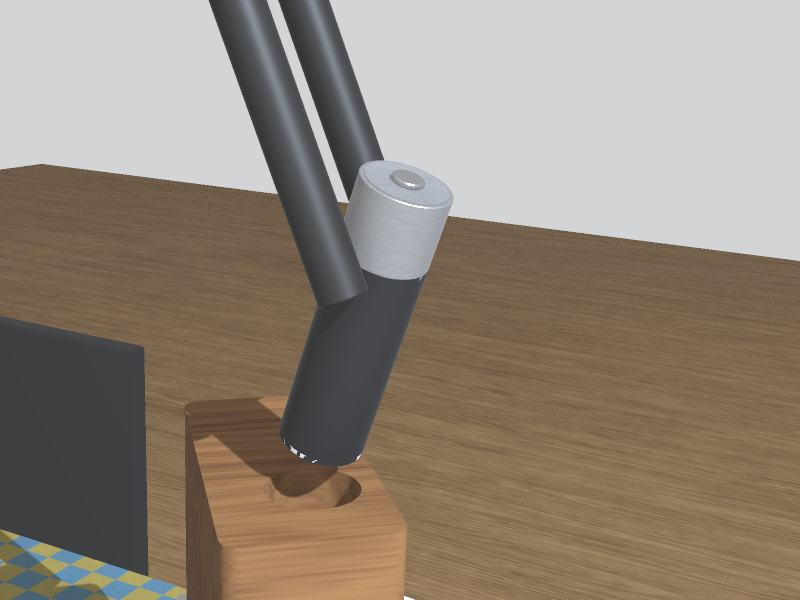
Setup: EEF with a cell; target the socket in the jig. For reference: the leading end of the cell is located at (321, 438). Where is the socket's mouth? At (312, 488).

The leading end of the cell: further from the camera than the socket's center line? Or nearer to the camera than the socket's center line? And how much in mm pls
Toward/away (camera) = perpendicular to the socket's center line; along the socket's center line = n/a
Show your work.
Lower end at (321, 438), socket at (312, 488)
Gap along the axis ≈ 11.2 mm
Pushed straight in, it lands at (320, 481)
Its miss has a component of 6.4 px further from the camera
Scale that way ≈ 1.72 px/mm
Offset = 6.4 / 1.72 = 3.7 mm
Final answer: 3.7 mm further

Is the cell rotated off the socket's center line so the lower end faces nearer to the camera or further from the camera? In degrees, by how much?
16 degrees further

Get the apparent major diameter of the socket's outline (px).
97

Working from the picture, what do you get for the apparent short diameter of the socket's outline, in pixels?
41

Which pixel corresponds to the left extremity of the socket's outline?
(263, 487)

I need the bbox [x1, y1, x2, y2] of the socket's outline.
[263, 468, 361, 509]
